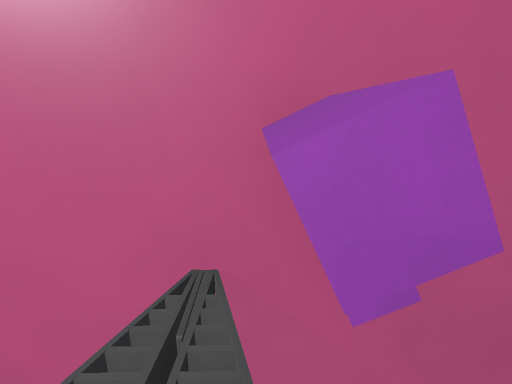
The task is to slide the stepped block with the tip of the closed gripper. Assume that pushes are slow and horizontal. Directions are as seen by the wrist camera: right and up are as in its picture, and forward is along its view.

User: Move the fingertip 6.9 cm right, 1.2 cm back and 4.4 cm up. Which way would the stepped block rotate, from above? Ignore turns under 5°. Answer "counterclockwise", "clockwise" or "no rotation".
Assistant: counterclockwise

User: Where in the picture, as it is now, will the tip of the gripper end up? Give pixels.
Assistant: [384, 170]

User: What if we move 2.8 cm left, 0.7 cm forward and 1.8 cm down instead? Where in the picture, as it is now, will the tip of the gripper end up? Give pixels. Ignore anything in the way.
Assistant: [144, 314]
